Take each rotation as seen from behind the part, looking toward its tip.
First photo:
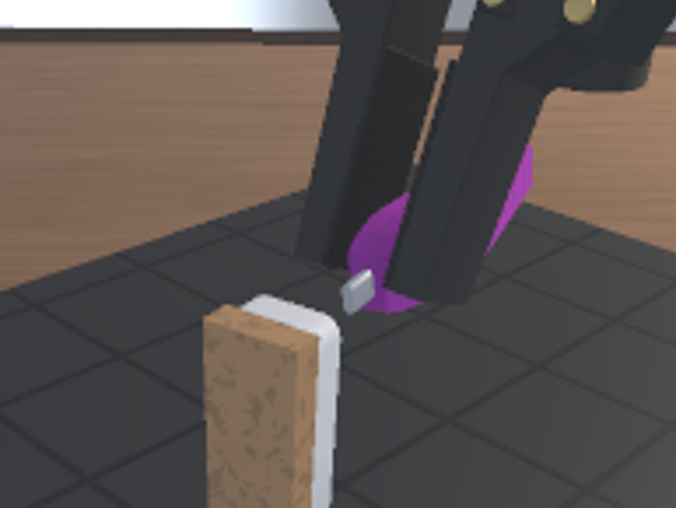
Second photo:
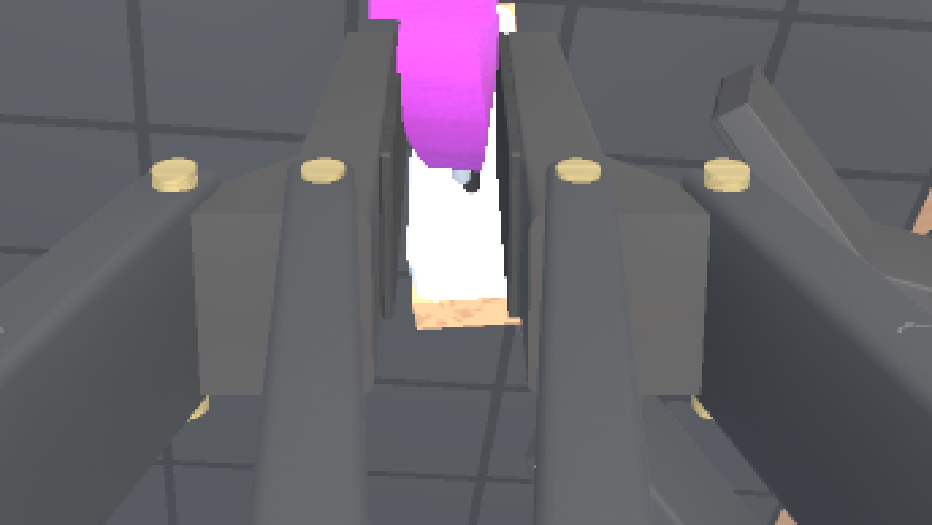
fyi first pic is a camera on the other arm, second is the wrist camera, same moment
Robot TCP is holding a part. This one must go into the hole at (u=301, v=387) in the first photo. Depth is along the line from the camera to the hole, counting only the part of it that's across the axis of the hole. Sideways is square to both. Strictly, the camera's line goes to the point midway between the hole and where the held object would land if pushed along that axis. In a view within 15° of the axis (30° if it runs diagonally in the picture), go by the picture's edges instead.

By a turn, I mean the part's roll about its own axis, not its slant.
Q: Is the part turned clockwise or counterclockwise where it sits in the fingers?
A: clockwise

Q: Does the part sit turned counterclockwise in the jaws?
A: no
